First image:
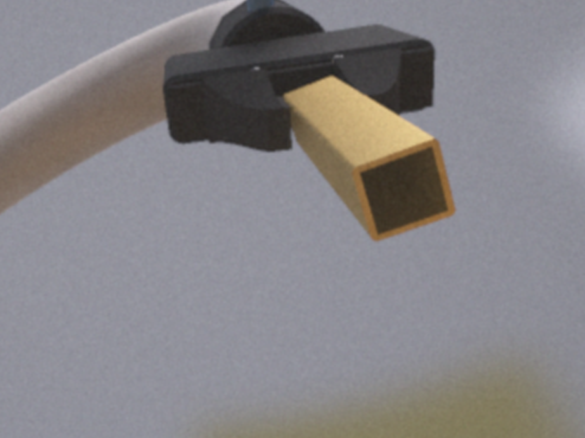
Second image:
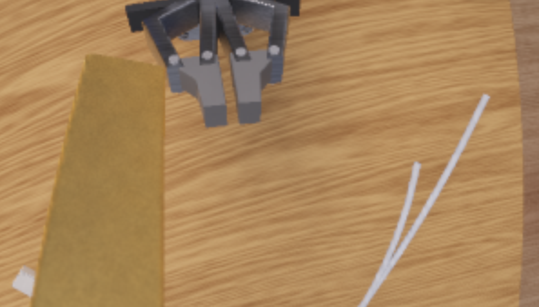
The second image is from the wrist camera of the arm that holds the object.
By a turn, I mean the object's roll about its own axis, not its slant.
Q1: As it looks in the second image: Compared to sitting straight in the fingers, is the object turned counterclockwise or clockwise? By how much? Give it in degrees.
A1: 14° clockwise
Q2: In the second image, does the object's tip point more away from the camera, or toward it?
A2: Away
